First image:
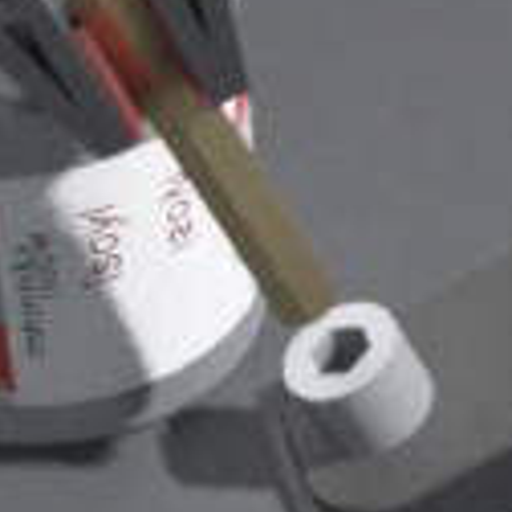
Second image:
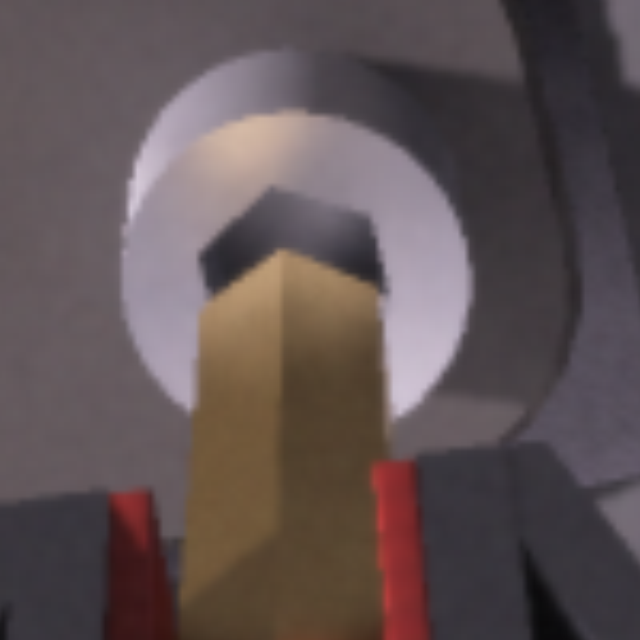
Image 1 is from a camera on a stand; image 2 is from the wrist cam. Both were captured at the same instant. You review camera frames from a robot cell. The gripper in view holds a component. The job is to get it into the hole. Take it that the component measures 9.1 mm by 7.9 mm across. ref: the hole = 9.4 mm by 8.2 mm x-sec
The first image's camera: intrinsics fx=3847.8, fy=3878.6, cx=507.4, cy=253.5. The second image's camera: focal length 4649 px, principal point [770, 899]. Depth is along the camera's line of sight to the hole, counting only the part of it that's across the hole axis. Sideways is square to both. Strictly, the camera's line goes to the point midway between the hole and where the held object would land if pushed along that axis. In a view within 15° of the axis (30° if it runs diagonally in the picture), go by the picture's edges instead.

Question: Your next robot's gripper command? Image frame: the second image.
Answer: Twist the component 6° counterclockwise, as seen from its rear end. Then push it straight in.
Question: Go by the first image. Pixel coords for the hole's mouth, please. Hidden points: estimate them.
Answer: [339, 350]
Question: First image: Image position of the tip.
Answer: [310, 305]
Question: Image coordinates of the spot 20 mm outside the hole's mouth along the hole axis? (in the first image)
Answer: [274, 249]
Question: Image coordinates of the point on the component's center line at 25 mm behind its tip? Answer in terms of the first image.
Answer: [225, 175]
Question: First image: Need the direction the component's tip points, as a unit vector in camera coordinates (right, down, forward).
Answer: [0.39, 0.65, 0.65]
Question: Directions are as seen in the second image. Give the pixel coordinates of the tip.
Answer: [296, 343]
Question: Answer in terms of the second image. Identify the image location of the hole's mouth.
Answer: [296, 283]
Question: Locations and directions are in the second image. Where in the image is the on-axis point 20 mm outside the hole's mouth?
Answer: [295, 419]
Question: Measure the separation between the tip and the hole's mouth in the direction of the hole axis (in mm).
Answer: 9
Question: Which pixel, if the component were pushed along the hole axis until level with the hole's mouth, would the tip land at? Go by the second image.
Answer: [296, 284]
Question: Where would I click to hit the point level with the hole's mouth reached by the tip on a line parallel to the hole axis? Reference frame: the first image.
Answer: [339, 350]
